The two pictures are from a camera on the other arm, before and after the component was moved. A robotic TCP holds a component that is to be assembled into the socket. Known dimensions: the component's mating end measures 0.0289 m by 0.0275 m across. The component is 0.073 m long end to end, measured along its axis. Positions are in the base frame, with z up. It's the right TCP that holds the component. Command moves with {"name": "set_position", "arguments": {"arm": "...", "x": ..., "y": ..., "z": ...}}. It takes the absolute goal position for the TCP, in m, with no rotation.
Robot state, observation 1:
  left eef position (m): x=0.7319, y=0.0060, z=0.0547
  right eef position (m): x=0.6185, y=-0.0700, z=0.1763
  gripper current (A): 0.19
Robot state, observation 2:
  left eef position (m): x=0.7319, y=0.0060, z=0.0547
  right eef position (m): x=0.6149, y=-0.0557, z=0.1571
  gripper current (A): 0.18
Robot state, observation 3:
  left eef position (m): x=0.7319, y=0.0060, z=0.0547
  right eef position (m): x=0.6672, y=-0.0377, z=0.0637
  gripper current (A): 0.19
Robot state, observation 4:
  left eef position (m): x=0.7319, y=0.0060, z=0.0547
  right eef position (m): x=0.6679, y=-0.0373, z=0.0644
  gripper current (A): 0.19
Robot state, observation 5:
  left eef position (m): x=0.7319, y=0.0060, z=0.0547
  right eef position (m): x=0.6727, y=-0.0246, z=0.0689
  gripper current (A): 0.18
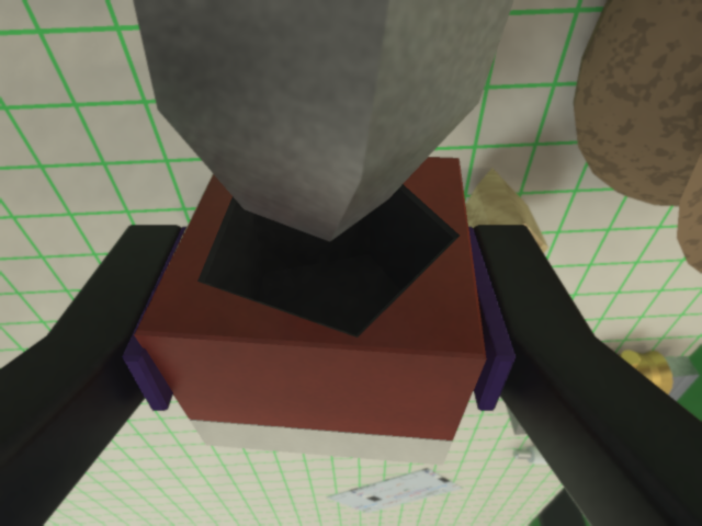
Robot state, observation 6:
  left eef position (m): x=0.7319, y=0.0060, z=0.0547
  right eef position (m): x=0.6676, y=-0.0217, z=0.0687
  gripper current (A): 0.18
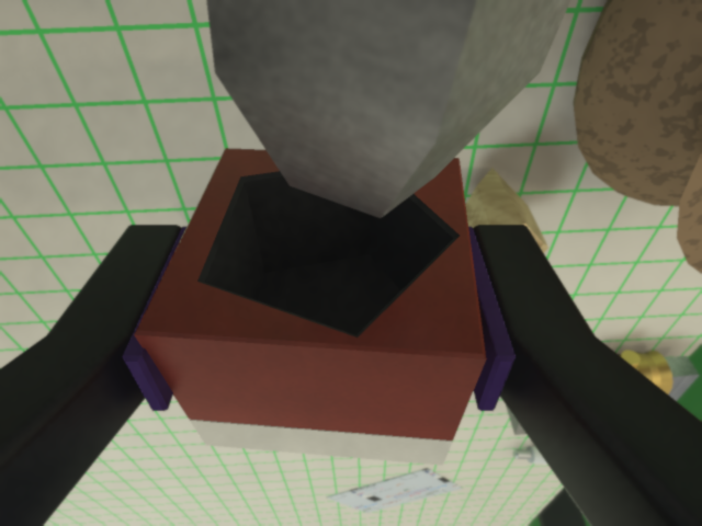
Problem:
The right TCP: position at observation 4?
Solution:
x=0.6679, y=-0.0373, z=0.0644
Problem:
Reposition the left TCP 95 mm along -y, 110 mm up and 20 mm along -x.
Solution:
{"name": "set_position", "arguments": {"arm": "left", "x": 0.7119, "y": -0.0890, "z": 0.1647}}
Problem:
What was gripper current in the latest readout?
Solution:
0.18 A
